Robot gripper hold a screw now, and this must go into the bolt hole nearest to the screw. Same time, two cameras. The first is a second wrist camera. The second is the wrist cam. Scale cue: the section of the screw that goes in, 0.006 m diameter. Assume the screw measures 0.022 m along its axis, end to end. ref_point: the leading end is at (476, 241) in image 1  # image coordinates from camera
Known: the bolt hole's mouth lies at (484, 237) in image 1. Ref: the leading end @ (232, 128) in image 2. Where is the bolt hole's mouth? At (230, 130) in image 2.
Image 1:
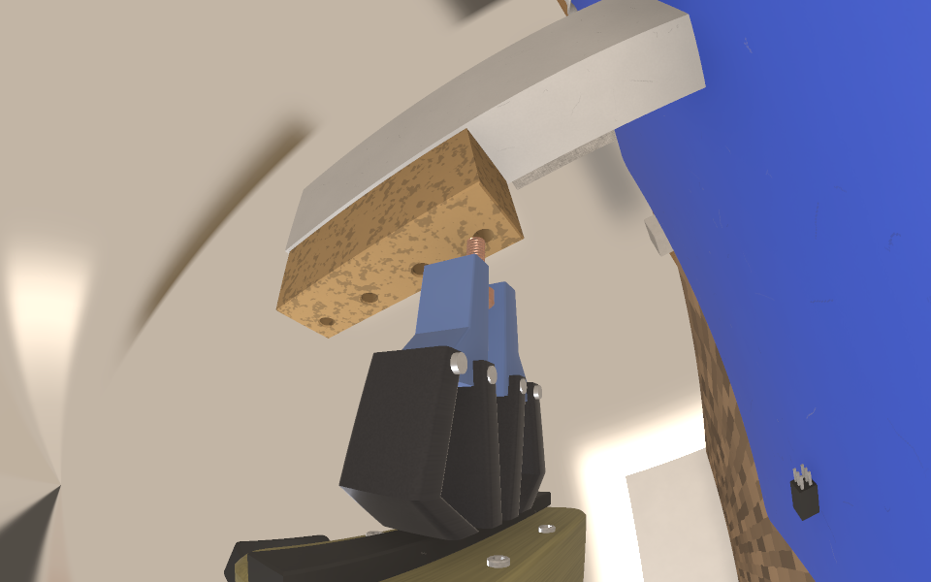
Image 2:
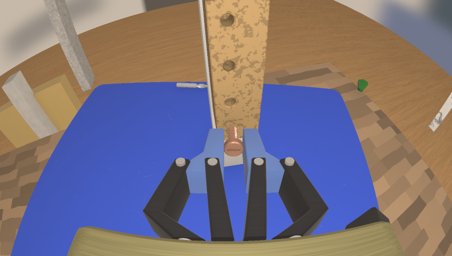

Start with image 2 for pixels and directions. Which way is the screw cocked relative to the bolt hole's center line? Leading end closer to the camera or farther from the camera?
farther
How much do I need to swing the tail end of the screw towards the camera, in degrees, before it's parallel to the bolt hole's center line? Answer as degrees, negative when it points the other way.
-15
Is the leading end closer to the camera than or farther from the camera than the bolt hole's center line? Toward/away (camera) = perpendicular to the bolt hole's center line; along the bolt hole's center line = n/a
closer
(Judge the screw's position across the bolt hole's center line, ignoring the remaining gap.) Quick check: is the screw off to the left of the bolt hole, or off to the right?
It's off to the right.
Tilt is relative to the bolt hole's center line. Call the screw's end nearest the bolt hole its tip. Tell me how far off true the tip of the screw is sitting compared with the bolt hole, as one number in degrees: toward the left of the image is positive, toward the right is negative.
-6°
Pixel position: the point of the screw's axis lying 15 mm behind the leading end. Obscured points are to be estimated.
(233, 142)
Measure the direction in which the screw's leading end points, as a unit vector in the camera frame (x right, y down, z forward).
[0.00, -0.56, 0.83]
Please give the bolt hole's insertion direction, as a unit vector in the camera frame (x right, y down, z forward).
[-0.15, -0.74, 0.66]
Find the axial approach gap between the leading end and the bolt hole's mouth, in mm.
1
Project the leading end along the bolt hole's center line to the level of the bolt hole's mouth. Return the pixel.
(232, 127)
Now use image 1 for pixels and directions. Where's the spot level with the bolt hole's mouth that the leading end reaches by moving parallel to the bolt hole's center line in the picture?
(475, 239)
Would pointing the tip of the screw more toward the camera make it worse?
Yes
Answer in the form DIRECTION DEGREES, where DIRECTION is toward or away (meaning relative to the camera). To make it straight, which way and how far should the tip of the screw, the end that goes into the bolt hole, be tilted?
away 13
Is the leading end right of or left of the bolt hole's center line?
left
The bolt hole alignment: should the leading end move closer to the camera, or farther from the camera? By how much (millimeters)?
0 mm
